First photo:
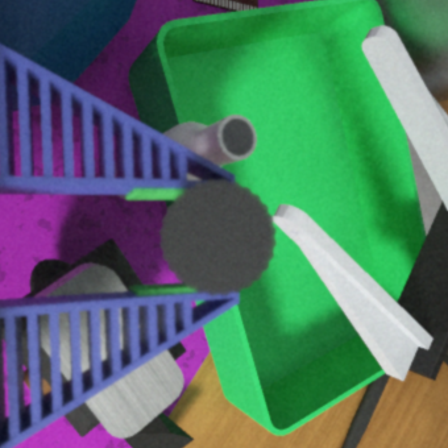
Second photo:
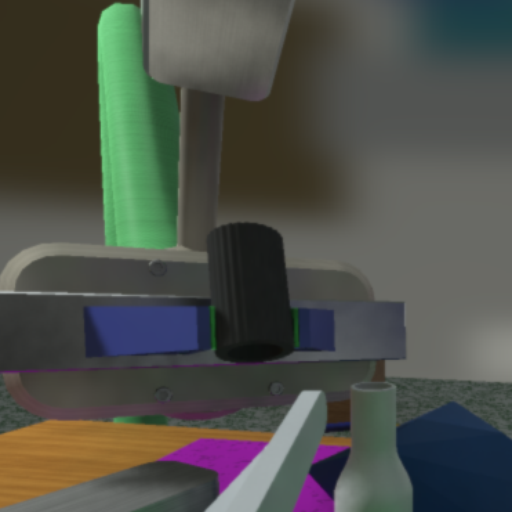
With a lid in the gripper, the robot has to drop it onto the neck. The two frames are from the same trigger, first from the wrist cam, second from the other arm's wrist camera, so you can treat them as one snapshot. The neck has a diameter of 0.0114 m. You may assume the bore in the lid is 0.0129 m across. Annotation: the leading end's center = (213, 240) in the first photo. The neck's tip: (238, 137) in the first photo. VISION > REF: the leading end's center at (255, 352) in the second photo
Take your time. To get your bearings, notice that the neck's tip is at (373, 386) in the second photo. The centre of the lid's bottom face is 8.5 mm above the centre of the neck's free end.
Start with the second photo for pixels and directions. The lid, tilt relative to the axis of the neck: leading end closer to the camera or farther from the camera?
Closer
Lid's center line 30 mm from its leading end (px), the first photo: (218, 237)
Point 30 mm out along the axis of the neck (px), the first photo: (317, 106)
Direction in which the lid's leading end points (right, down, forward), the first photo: [0.01, -0.01, 1.00]
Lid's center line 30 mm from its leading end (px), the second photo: (245, 240)
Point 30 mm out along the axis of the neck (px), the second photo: (372, 264)
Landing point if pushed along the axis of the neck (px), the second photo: (257, 386)
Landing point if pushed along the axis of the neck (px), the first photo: (197, 239)
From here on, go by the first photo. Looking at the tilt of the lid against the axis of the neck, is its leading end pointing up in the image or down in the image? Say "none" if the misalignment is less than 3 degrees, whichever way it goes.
Down
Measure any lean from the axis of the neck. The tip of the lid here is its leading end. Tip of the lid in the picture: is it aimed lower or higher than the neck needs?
lower
